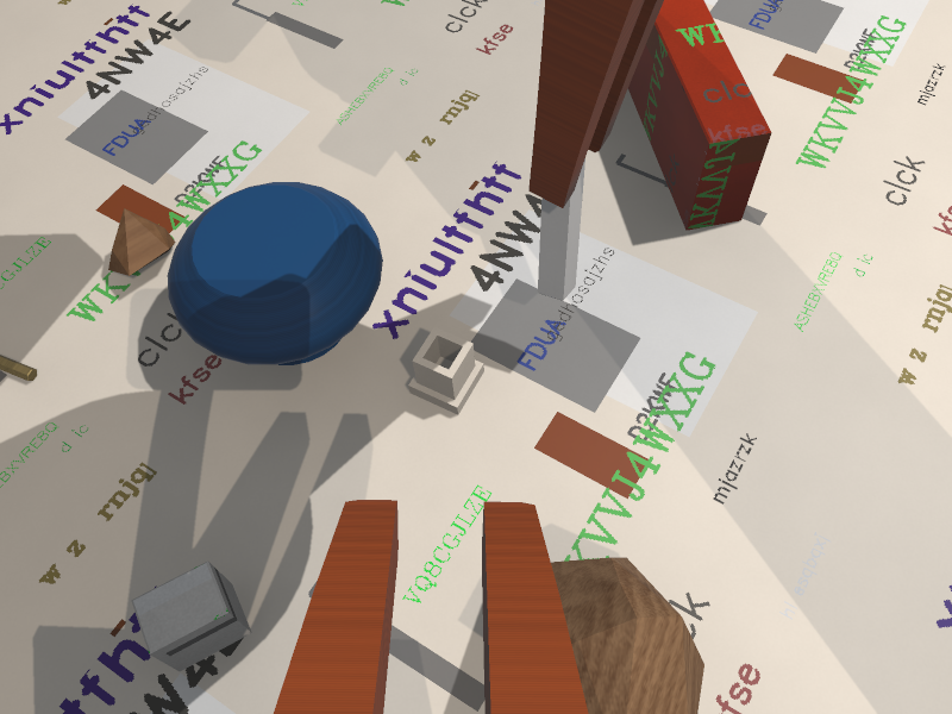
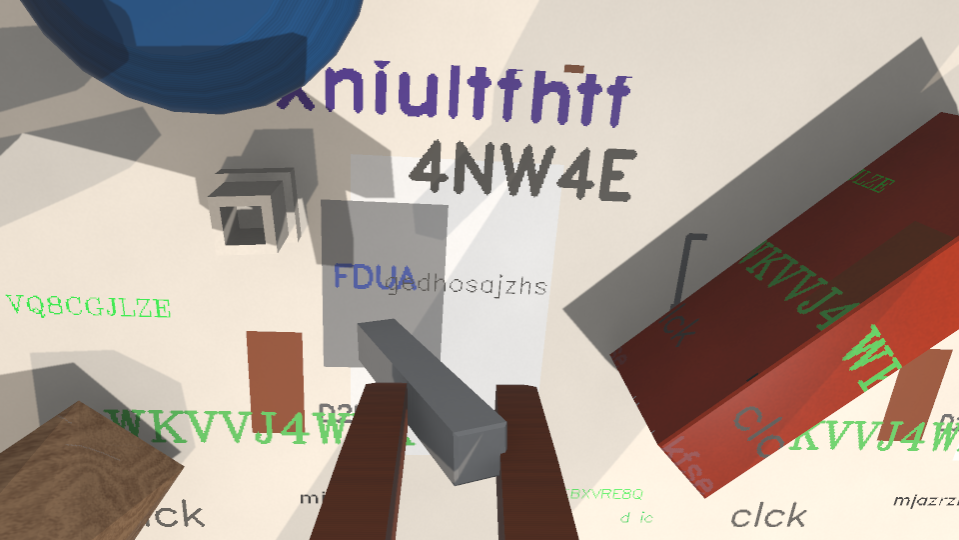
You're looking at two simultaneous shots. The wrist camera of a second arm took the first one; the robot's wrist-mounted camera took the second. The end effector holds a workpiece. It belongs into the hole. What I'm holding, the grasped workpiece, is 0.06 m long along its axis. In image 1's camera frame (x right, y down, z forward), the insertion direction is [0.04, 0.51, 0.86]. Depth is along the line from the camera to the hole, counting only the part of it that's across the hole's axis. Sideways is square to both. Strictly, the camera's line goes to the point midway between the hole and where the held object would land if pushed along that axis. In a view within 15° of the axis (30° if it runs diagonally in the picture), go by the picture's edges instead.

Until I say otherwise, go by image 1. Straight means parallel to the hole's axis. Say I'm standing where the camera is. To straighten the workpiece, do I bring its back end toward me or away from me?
Toward
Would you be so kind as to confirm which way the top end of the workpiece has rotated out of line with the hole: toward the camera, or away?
Away
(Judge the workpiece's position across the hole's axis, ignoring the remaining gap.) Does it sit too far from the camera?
Yes.
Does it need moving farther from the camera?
No.
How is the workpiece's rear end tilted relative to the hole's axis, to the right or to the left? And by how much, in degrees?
2 degrees right
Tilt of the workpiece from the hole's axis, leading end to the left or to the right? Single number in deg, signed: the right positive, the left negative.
-2
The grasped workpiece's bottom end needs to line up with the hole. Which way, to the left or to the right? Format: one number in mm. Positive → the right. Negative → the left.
-35
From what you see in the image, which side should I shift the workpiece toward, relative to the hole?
The left
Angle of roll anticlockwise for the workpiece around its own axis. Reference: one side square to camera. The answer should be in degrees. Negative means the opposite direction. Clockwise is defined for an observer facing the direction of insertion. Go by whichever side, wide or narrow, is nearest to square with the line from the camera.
-24
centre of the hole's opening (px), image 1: [442, 352]
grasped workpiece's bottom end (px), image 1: [556, 291]
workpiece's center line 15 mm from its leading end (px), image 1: [559, 248]
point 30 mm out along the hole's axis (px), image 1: [434, 296]
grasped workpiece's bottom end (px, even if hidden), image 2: [375, 338]
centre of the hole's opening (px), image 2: [242, 225]
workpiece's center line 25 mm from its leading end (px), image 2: [409, 375]
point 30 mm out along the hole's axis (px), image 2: [202, 274]
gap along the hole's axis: 11 mm
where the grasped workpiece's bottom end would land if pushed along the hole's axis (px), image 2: [378, 318]
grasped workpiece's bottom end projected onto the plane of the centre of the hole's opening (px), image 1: [555, 310]
